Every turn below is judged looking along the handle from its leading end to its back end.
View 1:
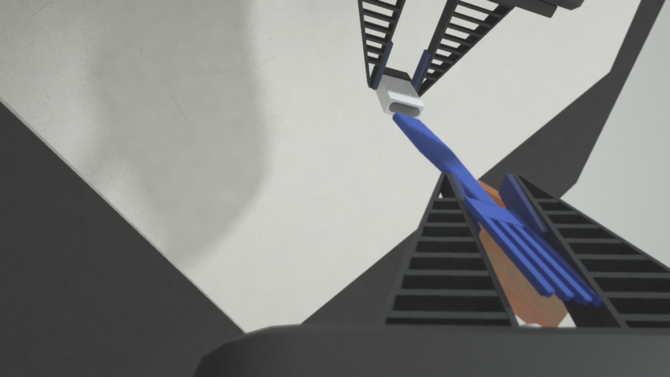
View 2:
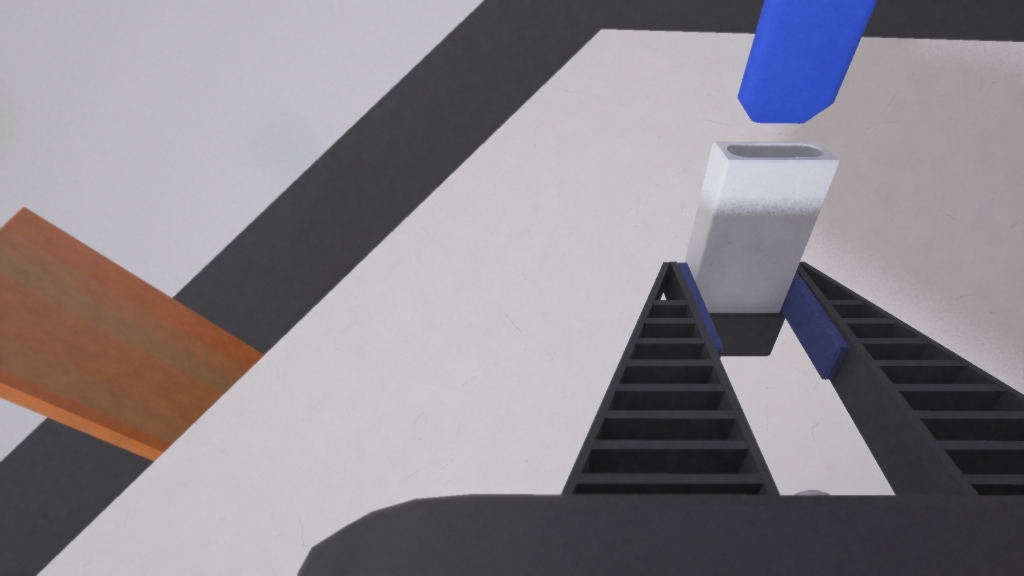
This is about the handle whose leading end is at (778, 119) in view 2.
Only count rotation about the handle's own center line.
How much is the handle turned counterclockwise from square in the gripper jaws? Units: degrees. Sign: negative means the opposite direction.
20
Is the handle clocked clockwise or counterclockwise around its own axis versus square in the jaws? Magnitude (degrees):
counterclockwise, 20°
